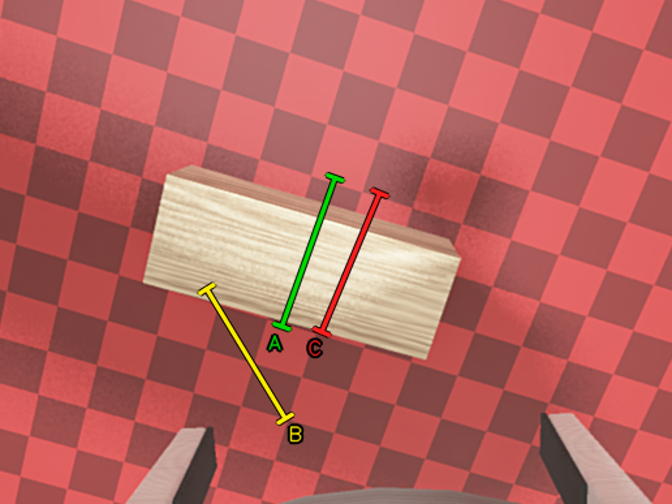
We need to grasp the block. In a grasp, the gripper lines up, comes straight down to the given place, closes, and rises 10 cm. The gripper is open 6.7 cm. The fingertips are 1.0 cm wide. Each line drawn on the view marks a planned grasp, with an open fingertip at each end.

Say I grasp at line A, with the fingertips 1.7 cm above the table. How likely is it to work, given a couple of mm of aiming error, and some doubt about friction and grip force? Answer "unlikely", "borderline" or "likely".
likely
